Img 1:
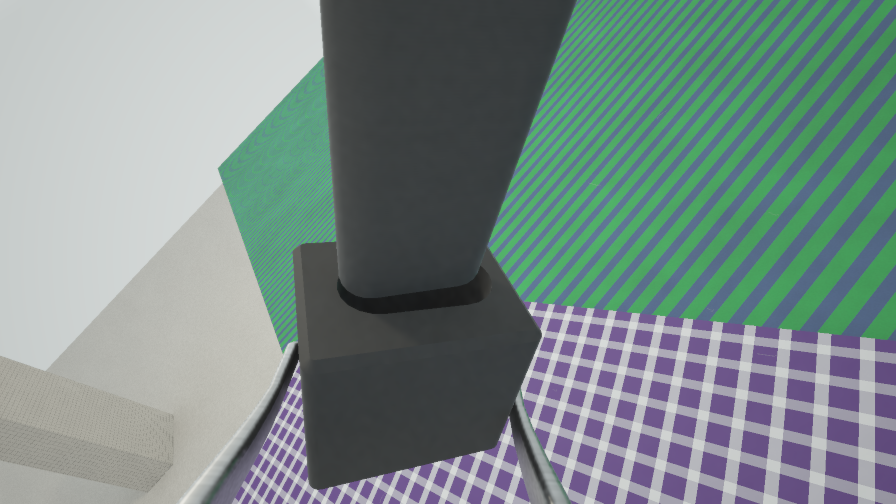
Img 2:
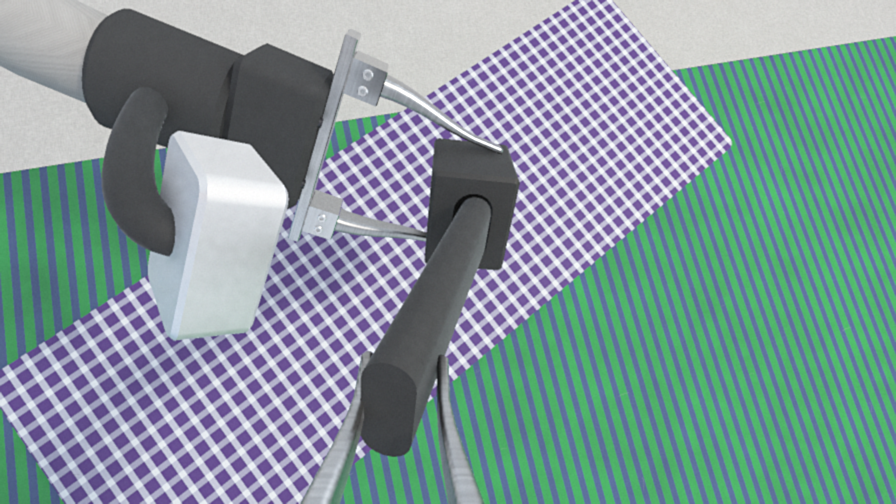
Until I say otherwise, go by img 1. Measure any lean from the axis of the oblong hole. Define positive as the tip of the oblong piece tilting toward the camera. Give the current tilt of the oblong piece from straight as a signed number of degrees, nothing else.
-15
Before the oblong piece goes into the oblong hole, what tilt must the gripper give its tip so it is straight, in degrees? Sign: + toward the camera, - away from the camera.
+15°
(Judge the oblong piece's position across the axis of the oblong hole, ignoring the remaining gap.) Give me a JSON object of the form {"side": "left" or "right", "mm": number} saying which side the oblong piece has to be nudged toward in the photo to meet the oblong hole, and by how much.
{"side": "right", "mm": 2.2}
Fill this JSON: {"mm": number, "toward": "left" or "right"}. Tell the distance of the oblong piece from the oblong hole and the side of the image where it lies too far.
{"mm": 2.2, "toward": "left"}
